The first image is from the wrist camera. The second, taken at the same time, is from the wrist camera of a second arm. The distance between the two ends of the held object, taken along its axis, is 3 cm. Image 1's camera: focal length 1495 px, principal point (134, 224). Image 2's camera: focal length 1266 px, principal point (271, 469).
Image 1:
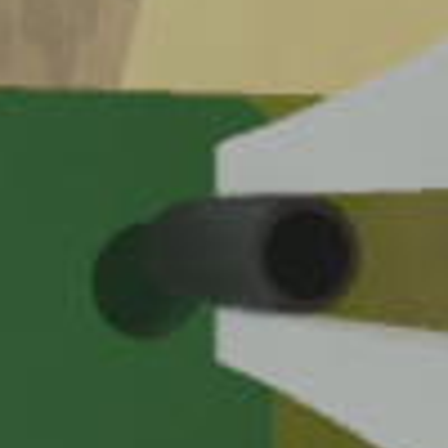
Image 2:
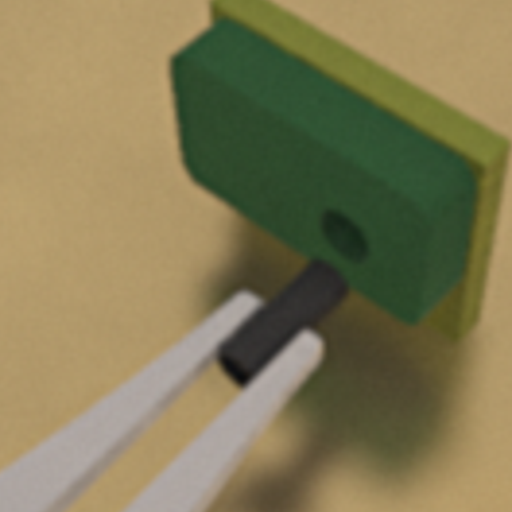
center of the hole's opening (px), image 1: (148, 280)
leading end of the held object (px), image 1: (192, 249)
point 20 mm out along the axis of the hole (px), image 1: (211, 295)
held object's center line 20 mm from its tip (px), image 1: (263, 252)
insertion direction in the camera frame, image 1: [-0.32, -0.04, 0.95]
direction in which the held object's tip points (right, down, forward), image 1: [-0.31, 0.00, 0.95]
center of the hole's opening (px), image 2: (344, 236)
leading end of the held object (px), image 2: (328, 279)
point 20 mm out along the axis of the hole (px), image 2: (282, 293)
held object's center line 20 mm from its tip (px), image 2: (268, 340)
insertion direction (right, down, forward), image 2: [0.67, -0.66, 0.35]
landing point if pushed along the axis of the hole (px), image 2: (359, 251)
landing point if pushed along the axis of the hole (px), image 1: (161, 244)

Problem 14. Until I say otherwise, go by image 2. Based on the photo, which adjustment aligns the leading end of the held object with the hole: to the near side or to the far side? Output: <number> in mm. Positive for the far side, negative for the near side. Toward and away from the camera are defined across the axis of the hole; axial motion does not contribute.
0.6

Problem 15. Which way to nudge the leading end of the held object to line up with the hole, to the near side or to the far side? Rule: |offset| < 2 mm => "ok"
ok

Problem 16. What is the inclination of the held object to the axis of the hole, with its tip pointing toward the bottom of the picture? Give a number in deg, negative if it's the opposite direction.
-2

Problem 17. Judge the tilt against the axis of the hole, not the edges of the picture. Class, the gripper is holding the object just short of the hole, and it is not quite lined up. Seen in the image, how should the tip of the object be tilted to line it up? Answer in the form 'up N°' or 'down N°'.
down 2°

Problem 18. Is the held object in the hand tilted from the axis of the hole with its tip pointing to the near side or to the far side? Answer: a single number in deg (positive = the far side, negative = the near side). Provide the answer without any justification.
1

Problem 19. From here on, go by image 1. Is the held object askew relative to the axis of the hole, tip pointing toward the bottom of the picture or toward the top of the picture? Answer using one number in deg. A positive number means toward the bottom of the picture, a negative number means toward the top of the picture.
2

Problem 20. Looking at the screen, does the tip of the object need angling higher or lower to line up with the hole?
Higher
